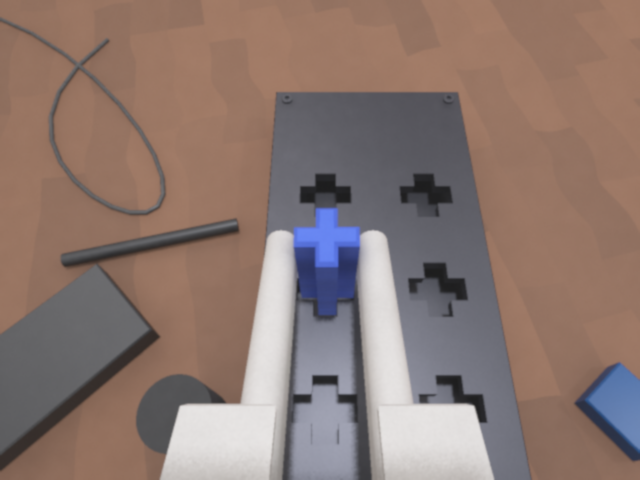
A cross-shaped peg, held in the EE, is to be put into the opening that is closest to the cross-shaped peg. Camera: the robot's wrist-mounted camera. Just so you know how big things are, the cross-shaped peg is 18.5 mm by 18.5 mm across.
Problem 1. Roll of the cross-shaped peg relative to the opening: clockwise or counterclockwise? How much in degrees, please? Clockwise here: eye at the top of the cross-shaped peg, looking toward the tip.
0.0°
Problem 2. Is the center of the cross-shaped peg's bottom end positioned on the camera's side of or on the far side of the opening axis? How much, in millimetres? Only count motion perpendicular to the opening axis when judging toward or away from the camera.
Camera's side, 1 mm
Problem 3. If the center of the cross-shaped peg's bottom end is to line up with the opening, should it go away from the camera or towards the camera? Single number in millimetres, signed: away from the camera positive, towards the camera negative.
1
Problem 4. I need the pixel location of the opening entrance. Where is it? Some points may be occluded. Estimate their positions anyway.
[325, 288]
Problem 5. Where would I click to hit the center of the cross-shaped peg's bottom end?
[327, 291]
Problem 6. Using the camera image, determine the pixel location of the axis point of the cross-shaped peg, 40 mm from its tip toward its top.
[326, 240]
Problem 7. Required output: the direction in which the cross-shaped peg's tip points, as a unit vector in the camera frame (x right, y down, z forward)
[0.01, 0.47, 0.88]
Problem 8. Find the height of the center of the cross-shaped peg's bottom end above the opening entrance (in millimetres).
0 mm
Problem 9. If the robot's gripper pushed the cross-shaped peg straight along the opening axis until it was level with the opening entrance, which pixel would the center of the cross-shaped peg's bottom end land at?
[327, 291]
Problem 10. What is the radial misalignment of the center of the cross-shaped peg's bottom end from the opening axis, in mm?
1 mm
